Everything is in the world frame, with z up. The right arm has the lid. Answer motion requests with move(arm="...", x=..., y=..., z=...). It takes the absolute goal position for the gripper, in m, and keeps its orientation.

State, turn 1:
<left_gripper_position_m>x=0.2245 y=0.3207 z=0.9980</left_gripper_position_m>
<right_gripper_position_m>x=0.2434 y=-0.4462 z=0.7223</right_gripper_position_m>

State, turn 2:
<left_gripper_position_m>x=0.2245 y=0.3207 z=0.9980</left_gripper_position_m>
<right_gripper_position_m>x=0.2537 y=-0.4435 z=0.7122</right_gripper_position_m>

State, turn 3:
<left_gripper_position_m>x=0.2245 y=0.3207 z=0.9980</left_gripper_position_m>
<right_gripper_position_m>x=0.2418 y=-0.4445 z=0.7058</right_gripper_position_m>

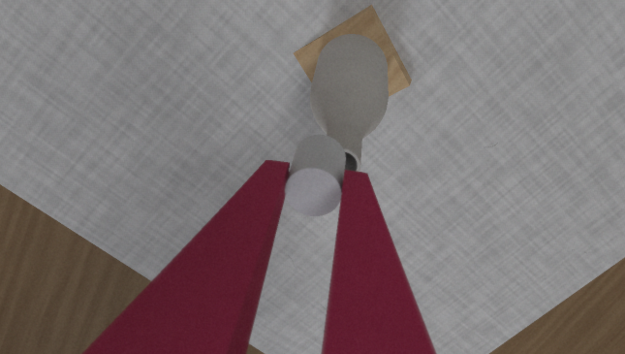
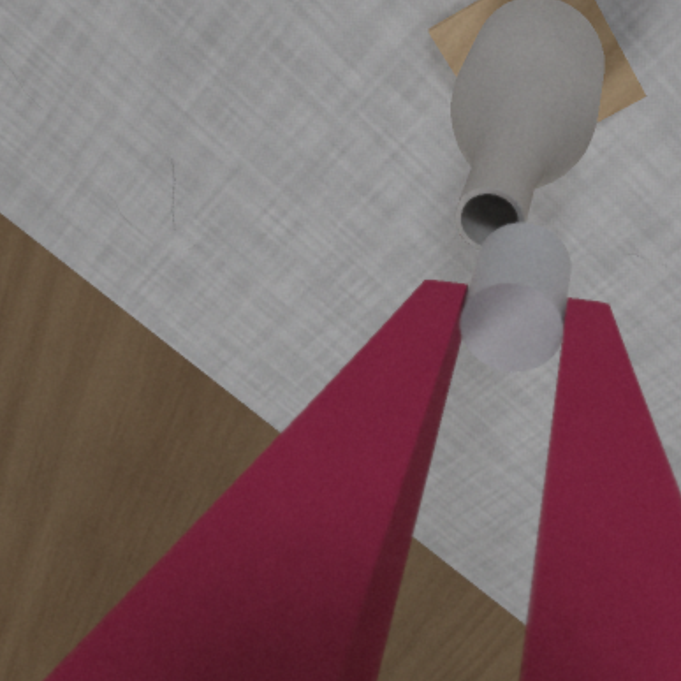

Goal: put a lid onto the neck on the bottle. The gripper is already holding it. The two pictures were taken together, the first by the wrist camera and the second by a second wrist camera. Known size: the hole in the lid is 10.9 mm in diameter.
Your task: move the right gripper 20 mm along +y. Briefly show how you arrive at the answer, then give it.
Now at x=0.2418 y=-0.4445 z=0.7058
Move by x=0.0000 y=0.0200 z=0.0000
x: 0.2418 + 0.0000 = 0.2418
y: -0.4445 + 0.0200 = -0.4245
z: 0.7058 + 0.0000 = 0.7058
Final answer: move(arm="right", x=0.2418, y=-0.4245, z=0.7058)
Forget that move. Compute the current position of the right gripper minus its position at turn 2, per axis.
x=-0.0119 y=-0.0010 z=-0.0064
